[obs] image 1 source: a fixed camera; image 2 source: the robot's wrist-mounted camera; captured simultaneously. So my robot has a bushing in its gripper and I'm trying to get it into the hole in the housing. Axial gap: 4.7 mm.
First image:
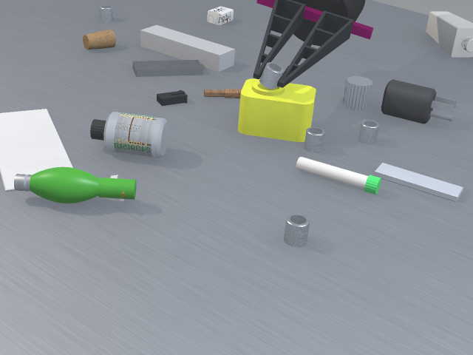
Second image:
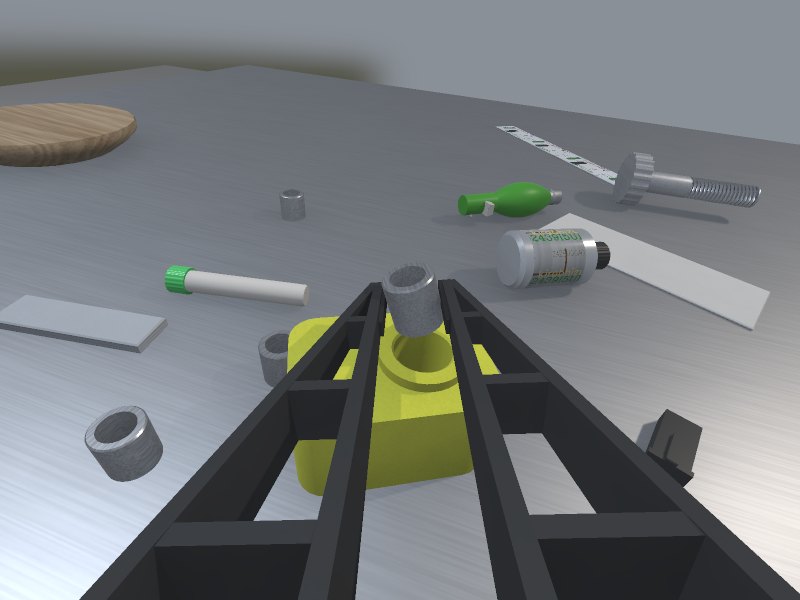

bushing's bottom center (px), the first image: (268, 83)
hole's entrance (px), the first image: (268, 85)
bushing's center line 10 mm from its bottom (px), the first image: (272, 73)
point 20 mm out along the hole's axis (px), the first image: (270, 62)
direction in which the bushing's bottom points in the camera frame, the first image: [-0.34, 0.74, 0.58]
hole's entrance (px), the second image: (423, 348)
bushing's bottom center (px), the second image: (418, 320)
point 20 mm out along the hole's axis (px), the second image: (432, 292)
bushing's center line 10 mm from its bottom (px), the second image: (411, 293)
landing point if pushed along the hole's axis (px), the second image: (417, 332)
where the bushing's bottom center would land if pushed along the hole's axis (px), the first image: (267, 89)
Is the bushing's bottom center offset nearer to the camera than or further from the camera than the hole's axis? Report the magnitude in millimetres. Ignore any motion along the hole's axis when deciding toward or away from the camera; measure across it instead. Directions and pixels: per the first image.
nearer, 7.0 mm
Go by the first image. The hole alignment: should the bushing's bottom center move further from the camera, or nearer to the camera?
further
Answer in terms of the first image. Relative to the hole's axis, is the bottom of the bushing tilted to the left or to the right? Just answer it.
left
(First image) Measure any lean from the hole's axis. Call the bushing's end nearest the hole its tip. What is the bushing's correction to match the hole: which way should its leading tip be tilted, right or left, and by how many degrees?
Right, 16.3 degrees
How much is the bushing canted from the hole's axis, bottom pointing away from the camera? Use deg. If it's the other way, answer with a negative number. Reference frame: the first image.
7.3
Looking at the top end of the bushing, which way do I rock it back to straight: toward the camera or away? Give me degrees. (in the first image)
Away from the camera, 7.3°
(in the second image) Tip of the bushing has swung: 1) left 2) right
2
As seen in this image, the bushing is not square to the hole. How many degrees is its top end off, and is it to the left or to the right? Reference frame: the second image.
17.8 degrees, to the left
